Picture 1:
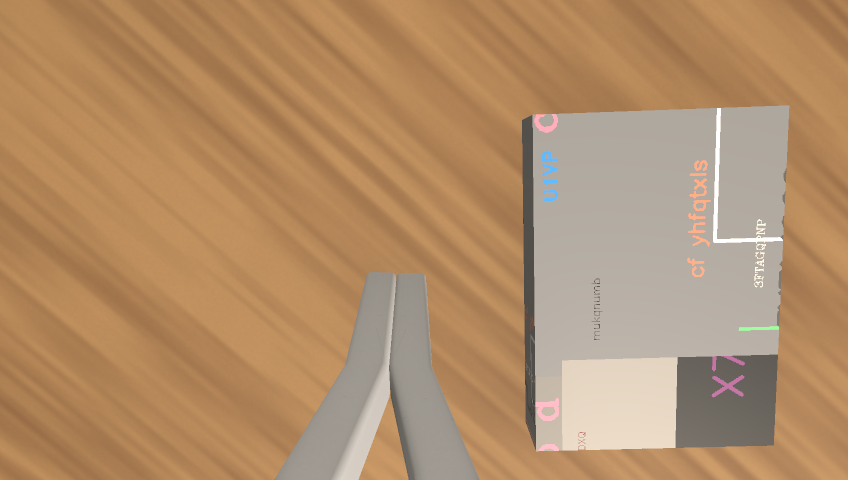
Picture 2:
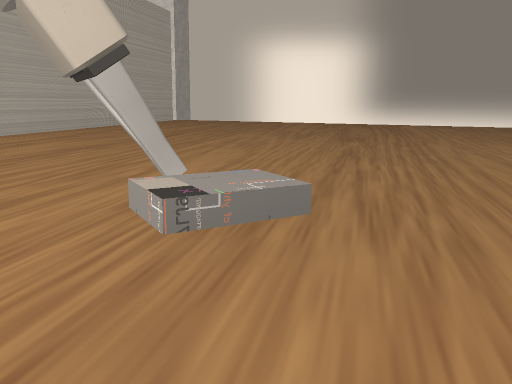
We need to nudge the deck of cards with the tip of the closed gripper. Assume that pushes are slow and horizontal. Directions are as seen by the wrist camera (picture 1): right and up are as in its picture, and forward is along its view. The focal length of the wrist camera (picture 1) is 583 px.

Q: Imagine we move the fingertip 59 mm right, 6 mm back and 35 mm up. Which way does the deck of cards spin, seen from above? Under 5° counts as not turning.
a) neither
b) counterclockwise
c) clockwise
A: c
